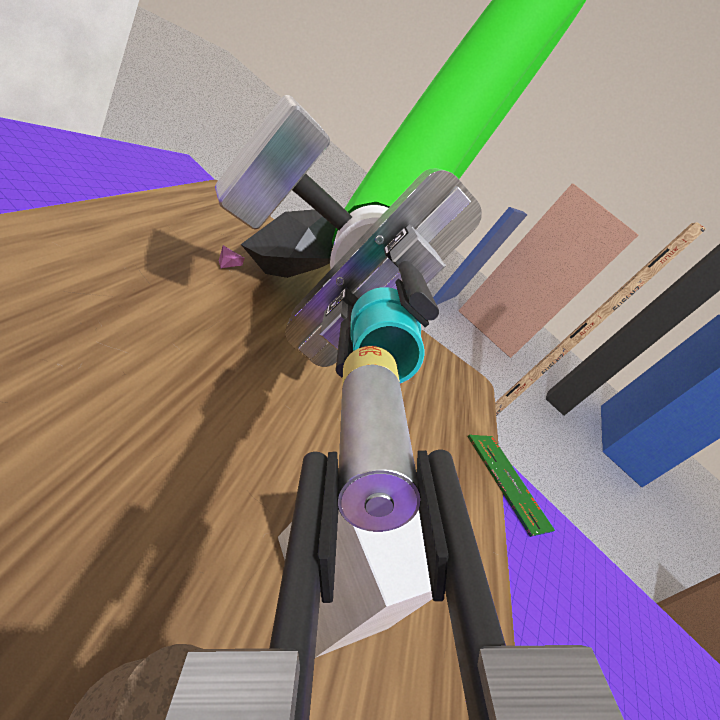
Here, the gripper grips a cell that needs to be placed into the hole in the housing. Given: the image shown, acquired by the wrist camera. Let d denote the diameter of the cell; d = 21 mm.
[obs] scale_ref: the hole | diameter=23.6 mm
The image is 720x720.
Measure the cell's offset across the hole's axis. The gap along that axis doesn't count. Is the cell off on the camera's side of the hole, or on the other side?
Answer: the other side
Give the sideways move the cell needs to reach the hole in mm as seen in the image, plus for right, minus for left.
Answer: +7.7 mm
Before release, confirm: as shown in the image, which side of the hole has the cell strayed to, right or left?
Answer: Left
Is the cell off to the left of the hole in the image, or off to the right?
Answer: It's off to the left.
